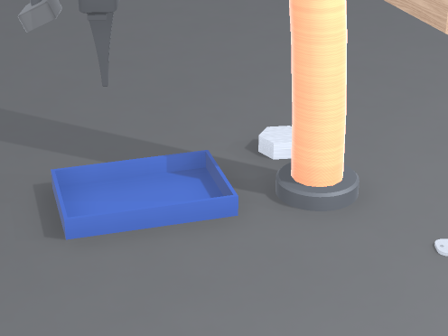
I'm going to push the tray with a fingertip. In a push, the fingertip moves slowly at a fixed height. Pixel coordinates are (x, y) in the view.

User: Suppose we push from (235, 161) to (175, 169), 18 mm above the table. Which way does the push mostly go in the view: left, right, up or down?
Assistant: left

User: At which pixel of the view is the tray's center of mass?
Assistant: (141, 196)

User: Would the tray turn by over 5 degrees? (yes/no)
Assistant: yes
